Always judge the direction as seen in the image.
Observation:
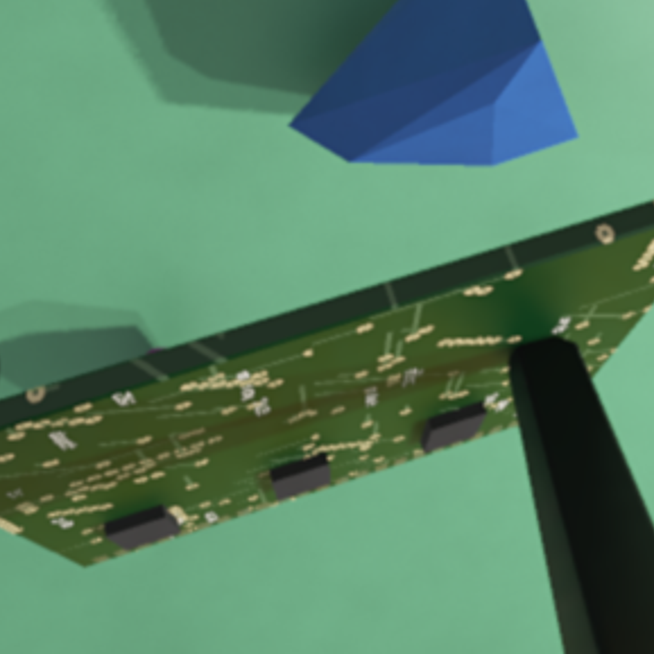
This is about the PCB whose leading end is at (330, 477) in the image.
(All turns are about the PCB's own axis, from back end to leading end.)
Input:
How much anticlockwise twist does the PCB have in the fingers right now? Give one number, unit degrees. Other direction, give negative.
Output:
+15.2
